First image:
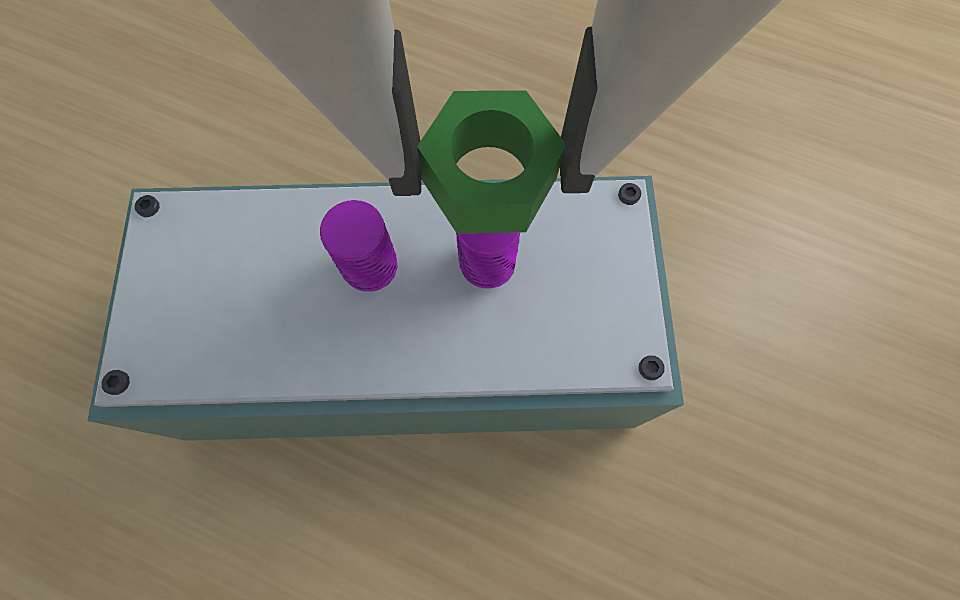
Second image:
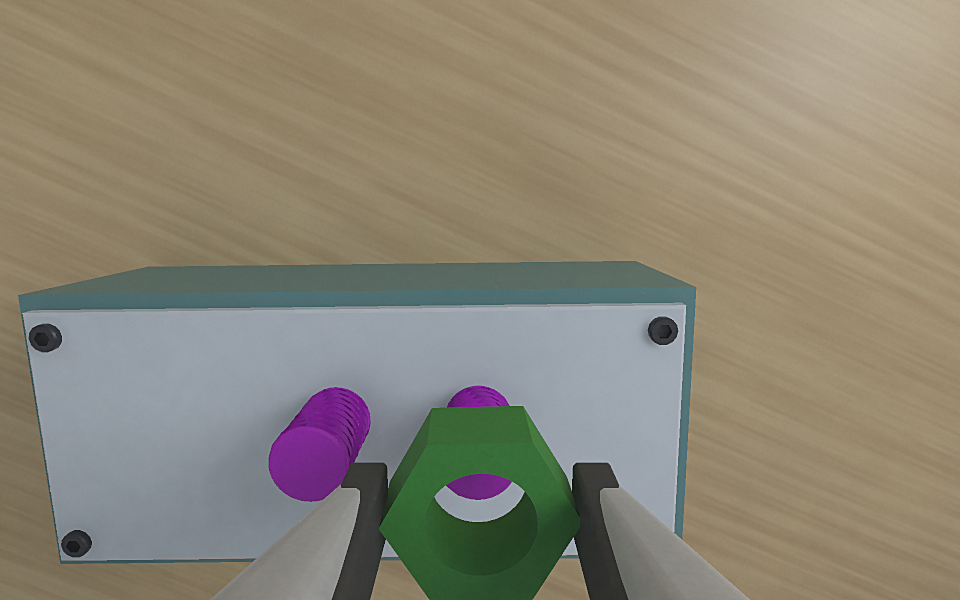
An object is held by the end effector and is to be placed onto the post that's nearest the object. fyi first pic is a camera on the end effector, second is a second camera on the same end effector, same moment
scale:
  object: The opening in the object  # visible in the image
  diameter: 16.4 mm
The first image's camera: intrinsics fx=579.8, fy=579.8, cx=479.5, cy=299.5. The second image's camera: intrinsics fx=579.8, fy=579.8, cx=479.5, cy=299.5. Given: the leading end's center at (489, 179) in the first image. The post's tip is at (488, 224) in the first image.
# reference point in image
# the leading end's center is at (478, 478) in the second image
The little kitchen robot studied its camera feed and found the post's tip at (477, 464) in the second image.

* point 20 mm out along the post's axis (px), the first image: (489, 180)
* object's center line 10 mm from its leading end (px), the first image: (491, 155)
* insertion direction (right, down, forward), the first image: [0.00, 0.33, 0.95]
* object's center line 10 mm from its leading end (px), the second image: (480, 511)
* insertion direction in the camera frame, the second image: [0.00, -0.18, 0.98]
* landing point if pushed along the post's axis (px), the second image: (478, 444)
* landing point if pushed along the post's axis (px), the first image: (488, 208)

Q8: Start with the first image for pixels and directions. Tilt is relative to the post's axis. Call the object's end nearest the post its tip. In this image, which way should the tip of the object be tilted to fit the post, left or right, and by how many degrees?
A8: Right, 2 degrees

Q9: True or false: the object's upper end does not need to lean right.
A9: true

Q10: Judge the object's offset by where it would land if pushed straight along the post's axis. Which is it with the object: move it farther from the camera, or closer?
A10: Move it closer to the camera, 4 mm.

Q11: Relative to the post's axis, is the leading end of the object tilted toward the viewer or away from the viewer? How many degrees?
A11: 2° away

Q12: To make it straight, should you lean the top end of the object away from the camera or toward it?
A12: away
